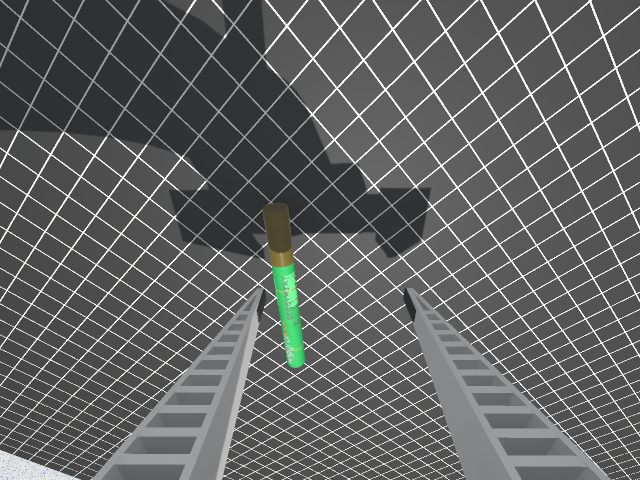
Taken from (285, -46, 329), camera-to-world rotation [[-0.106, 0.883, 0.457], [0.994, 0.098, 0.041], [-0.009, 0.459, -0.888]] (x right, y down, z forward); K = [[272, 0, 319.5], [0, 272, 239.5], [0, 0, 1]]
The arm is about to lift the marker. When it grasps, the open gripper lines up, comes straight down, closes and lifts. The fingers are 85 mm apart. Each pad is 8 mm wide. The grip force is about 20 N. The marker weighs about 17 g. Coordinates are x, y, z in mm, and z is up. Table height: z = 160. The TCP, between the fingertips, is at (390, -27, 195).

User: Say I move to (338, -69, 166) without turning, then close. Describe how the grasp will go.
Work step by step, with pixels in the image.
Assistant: Open fingertips: (209, 190) and (346, 189)
Their height above the table: 6 mm
Way in: clear.
Between the pads: nothing. They close 6 mm to the side of it.
Answer: The fingers miss it, and close on air.

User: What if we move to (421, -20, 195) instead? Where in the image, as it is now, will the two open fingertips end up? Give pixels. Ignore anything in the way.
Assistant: (276, 330) and (402, 330)

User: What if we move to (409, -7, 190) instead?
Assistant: (297, 314) and (424, 313)

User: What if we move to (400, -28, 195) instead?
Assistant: (264, 305) and (398, 305)

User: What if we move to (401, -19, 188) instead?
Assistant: (280, 299) and (409, 299)

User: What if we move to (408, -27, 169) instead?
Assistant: (272, 289) and (388, 288)
